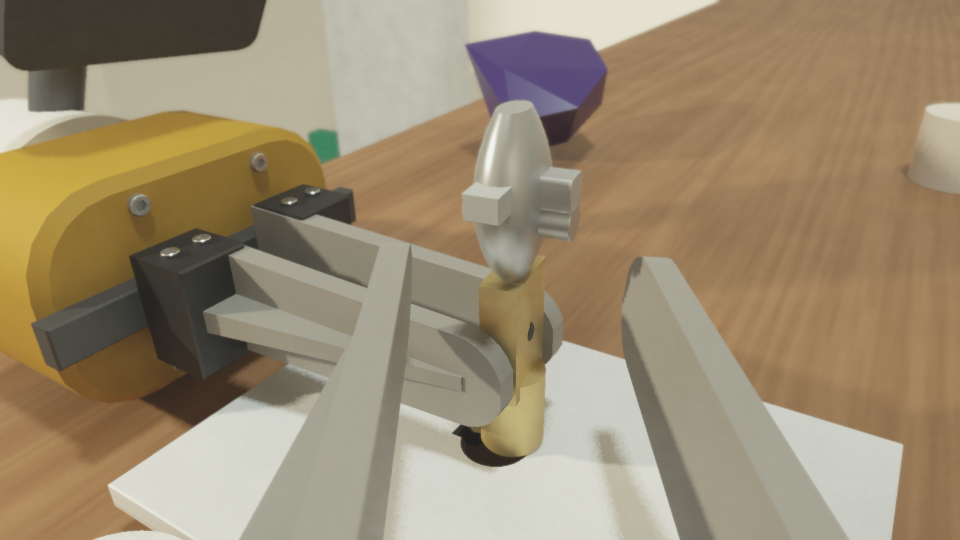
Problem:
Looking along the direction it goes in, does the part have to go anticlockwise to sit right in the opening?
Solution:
No

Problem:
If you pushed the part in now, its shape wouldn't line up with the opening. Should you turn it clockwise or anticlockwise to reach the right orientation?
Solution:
Turn it clockwise.

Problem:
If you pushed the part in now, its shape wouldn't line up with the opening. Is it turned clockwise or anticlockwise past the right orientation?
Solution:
It's turned anticlockwise past it.

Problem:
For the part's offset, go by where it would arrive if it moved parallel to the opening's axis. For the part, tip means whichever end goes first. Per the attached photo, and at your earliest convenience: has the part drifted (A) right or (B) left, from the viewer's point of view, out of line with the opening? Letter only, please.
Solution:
A

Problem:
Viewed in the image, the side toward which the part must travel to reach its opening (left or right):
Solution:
Left

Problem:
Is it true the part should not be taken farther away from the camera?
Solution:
Yes

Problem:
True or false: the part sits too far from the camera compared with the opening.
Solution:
True
